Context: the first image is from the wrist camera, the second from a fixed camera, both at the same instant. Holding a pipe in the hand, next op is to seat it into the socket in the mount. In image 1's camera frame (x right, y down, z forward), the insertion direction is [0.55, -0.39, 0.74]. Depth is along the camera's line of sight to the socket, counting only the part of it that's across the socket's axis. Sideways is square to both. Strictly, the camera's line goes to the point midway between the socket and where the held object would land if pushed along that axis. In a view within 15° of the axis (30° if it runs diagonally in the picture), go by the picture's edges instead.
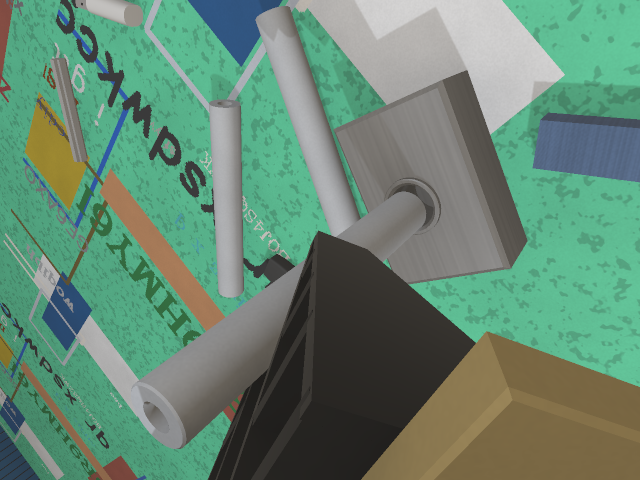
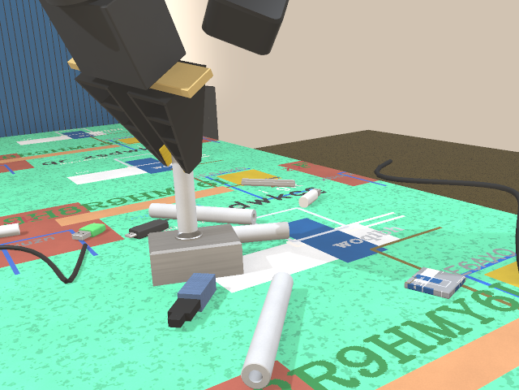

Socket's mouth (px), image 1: (410, 207)
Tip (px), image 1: (406, 211)
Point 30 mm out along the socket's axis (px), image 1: (370, 240)
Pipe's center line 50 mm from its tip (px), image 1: (330, 274)
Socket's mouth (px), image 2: (188, 233)
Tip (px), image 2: (187, 229)
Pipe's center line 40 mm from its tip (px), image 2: (183, 178)
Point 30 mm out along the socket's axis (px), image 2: (185, 196)
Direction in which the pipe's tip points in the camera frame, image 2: [0.04, 0.96, 0.27]
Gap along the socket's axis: 3.2 mm
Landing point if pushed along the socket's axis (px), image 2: (188, 233)
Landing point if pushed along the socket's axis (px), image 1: (410, 208)
